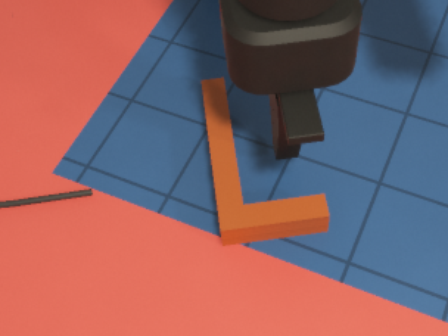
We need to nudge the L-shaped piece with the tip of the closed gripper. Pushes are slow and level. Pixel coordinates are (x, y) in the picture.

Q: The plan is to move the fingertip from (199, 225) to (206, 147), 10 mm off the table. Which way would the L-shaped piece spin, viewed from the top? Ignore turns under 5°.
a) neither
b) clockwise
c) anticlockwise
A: a
